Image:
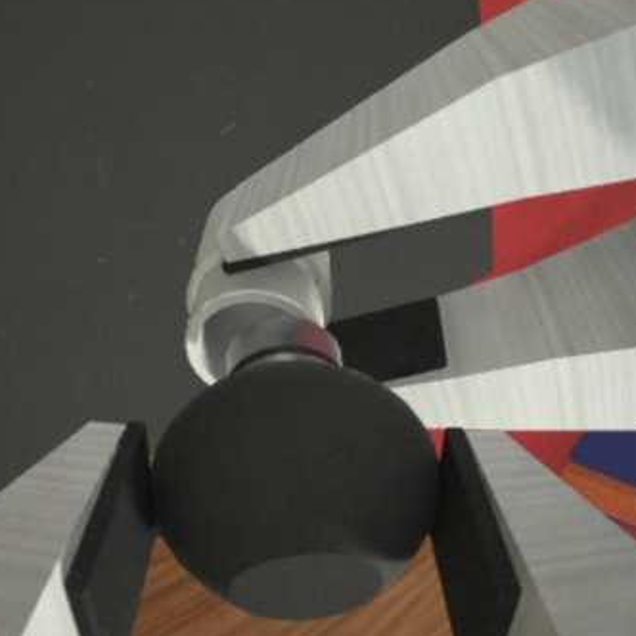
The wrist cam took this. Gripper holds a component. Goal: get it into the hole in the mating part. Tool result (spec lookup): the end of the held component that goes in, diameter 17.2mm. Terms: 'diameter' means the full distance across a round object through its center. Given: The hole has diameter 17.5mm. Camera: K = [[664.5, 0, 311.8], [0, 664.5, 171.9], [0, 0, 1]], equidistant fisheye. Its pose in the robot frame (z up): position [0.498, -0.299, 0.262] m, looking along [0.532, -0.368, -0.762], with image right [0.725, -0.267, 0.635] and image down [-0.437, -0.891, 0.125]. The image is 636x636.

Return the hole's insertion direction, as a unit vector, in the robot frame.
[0.65, 0.00, -0.76]
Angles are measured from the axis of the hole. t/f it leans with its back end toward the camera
false
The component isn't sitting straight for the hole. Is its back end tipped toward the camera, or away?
Away
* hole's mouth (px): [254, 350]
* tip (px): [282, 358]
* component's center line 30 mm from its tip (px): [299, 527]
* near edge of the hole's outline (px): [257, 302]
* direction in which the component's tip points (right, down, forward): [-0.10, -0.46, 0.88]
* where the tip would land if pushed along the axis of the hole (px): [282, 353]
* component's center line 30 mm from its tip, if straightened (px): [276, 516]
